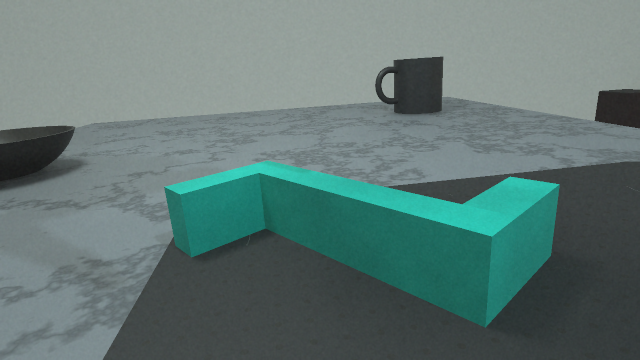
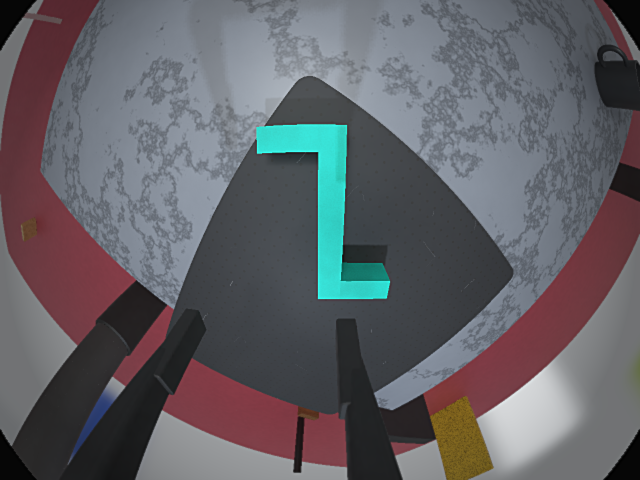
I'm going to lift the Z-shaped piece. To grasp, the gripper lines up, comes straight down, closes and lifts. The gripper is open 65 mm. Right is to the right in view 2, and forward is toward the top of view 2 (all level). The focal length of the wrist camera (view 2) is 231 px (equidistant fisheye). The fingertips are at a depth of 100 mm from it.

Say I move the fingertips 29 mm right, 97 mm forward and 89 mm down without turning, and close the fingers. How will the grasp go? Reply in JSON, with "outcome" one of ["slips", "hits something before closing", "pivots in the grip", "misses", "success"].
{"outcome": "hits something before closing"}

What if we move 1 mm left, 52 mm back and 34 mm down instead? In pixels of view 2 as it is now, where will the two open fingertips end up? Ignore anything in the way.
(241, 341) and (330, 346)

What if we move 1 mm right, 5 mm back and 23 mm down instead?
(221, 300) and (334, 305)

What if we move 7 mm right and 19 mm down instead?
(227, 299) and (347, 303)

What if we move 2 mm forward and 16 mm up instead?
(189, 339) and (337, 353)
